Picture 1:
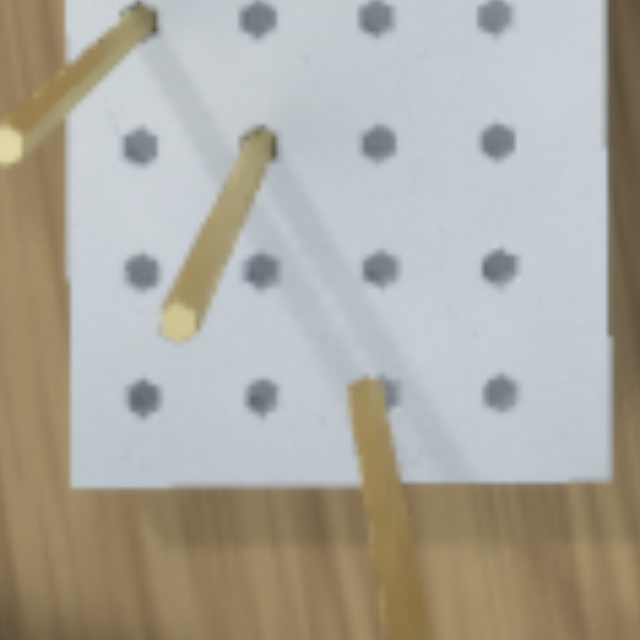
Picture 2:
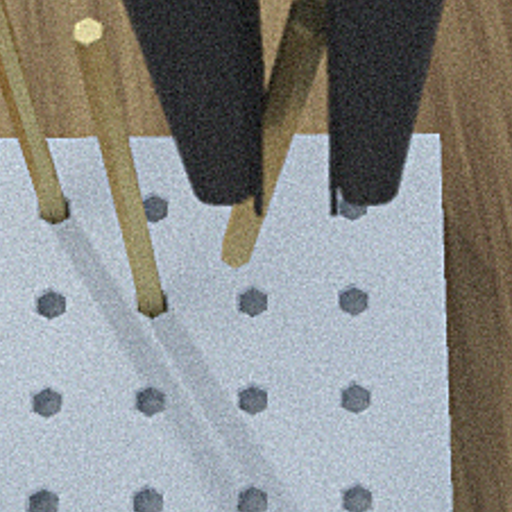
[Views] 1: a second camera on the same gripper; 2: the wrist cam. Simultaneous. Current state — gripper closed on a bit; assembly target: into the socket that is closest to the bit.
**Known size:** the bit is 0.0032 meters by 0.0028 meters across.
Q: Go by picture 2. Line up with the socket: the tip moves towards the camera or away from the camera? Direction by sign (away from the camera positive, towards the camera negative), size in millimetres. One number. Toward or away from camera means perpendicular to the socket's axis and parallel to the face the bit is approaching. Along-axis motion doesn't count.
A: -0.6

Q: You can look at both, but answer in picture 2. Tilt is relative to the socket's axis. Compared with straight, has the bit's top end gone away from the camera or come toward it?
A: Toward

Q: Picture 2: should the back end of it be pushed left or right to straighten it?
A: left

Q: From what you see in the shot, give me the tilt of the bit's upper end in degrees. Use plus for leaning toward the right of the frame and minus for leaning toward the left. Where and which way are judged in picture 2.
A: 7°
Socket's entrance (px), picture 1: (381, 270)
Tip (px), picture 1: (364, 391)
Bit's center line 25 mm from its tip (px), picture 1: (404, 611)
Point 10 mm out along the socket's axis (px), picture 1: (376, 304)
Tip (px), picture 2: (235, 254)
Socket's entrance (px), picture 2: (253, 399)
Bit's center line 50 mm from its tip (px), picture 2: (302, 45)
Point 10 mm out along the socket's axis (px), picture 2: (248, 361)
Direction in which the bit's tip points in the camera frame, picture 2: [-0.16, 0.05, 0.99]
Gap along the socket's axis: 32.8 mm
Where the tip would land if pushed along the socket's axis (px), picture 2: (253, 394)
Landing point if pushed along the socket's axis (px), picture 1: (381, 265)
